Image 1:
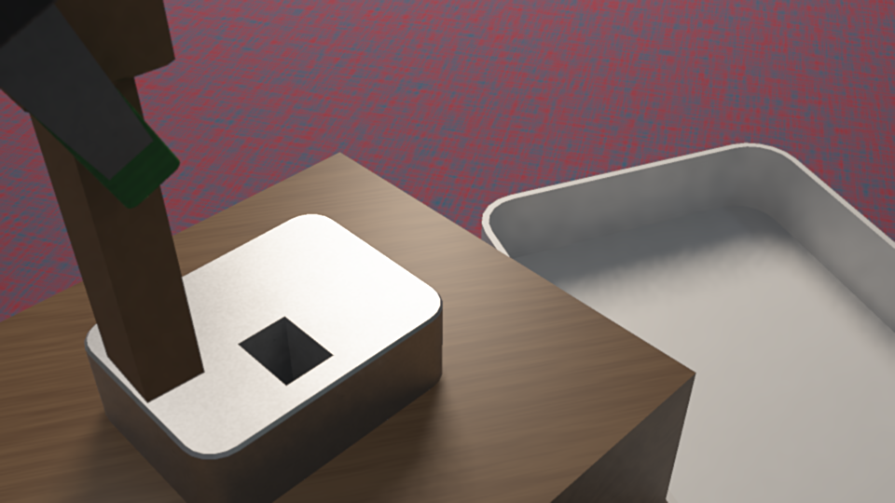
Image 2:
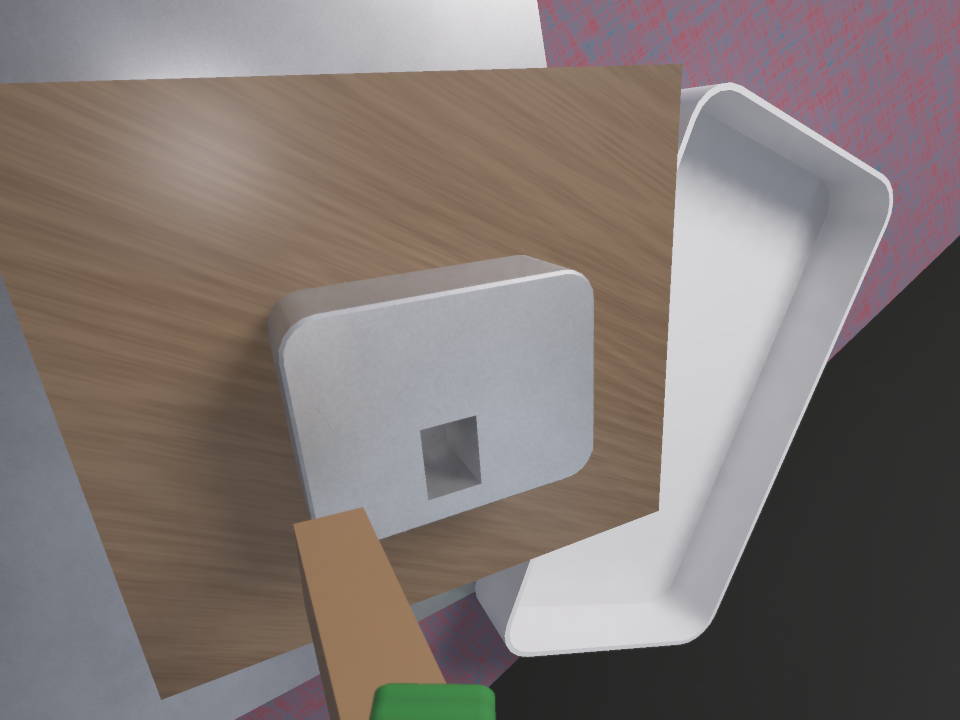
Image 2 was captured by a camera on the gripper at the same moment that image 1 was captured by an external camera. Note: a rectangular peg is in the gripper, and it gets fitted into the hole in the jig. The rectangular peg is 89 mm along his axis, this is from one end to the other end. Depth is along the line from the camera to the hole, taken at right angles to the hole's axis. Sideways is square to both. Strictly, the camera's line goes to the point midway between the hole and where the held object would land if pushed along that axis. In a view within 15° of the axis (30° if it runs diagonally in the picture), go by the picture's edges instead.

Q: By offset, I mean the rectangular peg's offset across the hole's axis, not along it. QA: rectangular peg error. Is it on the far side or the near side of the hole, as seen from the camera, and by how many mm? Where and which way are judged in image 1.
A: Near side, 14.3 mm

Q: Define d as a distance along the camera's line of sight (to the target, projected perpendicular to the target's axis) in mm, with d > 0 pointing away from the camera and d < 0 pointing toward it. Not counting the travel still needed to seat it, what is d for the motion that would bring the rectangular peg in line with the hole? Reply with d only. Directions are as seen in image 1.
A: 14.3

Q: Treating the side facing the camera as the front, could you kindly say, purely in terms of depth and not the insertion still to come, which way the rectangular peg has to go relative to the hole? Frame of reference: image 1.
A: Toward the back

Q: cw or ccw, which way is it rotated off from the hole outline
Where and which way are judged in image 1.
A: cw

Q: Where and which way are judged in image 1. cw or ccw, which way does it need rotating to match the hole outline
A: ccw

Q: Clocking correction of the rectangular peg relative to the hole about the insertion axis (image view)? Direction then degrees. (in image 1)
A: CCW 4 deg

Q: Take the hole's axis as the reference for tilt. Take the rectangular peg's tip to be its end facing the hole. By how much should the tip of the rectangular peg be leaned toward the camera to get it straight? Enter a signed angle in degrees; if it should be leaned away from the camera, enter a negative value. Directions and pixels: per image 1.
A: -2°

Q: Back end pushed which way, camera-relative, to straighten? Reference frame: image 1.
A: Toward the camera.

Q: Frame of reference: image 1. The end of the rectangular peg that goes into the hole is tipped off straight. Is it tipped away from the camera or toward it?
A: toward

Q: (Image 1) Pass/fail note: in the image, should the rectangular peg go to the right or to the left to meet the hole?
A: To the right

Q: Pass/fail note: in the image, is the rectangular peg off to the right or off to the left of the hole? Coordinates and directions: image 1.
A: Off to the left
